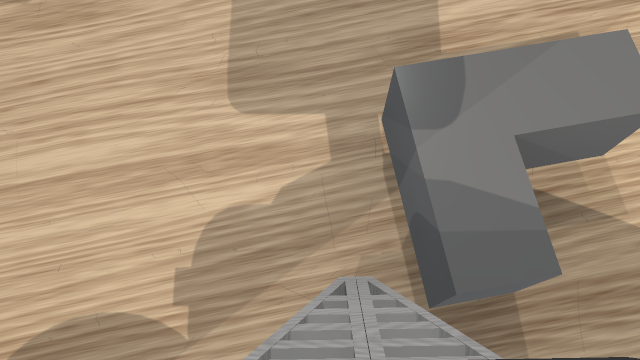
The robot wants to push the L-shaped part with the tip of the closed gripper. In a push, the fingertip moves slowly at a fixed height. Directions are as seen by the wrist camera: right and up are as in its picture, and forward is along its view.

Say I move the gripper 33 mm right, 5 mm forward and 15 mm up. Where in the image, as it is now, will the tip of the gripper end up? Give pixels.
(463, 234)

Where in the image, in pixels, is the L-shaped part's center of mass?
(494, 152)

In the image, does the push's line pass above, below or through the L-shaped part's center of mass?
Below it

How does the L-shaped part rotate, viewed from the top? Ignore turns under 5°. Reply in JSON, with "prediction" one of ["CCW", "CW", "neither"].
{"prediction": "CCW"}

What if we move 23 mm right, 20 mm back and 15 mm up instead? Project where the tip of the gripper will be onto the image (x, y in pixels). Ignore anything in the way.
(456, 247)
